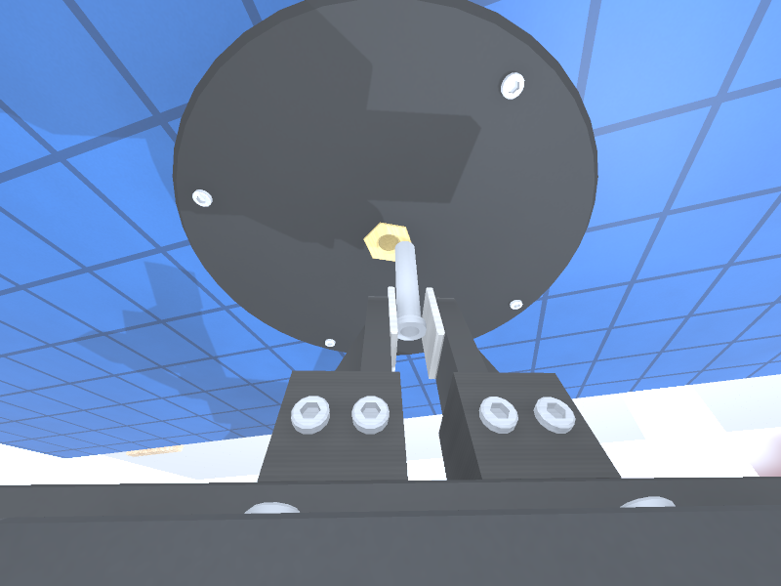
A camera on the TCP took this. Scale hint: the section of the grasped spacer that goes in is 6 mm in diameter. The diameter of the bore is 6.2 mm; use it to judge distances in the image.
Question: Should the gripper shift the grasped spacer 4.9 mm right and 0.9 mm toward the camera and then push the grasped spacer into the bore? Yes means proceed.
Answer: No. That move goes the wrong way. Shift the grasped spacer 4.9 mm left and 0.9 mm toward the camera. Then slide it straight in.
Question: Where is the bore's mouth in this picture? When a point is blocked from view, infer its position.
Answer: [388, 244]
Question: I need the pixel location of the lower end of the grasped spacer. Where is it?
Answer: [404, 248]
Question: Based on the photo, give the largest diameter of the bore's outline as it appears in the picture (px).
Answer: 20 px
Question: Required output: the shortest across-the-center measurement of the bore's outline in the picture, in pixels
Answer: 16 px
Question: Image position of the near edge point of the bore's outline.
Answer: [387, 236]
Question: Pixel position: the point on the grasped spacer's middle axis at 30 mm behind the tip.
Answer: [409, 331]
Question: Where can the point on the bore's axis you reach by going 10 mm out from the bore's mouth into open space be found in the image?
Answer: [389, 266]
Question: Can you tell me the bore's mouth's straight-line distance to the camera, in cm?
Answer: 9.2 cm
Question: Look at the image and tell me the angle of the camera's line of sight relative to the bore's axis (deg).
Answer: 38 deg
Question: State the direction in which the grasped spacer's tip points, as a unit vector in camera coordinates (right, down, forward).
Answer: [-0.01, -0.76, 0.65]
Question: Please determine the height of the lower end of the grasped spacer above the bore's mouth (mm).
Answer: 1.3 mm
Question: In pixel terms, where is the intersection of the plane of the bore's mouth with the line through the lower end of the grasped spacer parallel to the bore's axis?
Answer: [404, 246]
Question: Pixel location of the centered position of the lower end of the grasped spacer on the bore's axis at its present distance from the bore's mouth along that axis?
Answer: [388, 247]
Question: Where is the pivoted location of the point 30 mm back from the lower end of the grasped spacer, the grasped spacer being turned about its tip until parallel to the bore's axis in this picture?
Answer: [411, 329]
